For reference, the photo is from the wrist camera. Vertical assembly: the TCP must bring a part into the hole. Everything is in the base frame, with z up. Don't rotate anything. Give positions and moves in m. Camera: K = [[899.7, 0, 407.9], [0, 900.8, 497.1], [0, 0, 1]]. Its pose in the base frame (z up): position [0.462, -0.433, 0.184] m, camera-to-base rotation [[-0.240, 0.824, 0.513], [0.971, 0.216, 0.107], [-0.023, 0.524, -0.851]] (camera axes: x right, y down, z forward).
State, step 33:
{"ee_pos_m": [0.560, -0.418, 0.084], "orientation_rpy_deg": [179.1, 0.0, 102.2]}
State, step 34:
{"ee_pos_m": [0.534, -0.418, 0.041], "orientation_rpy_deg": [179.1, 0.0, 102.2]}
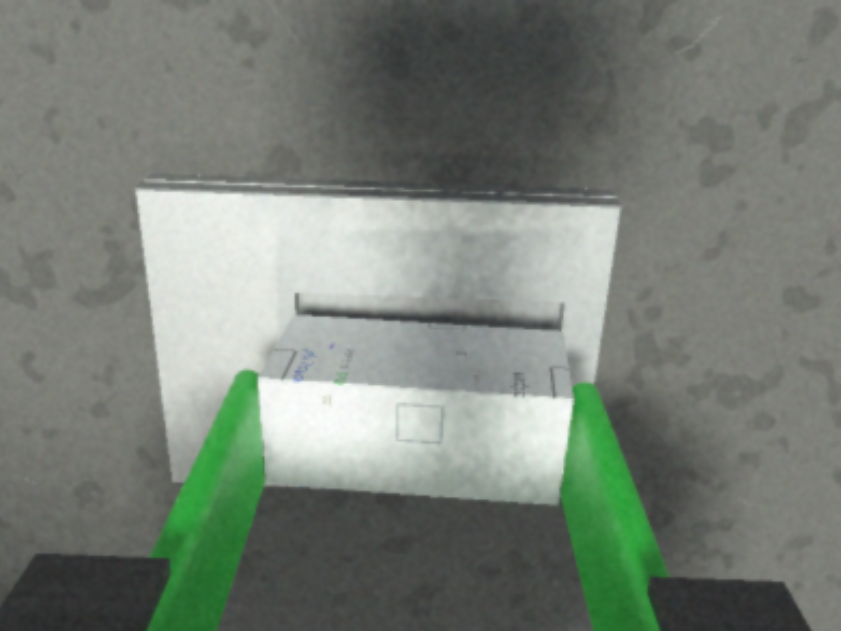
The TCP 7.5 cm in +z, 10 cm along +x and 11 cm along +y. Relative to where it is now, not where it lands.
[0.100, 0.110, 0.075]

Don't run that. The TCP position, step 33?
[0.560, -0.418, 0.084]

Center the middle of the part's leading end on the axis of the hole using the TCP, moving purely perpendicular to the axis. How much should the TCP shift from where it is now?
[-0.002, 0.000, 0.000]
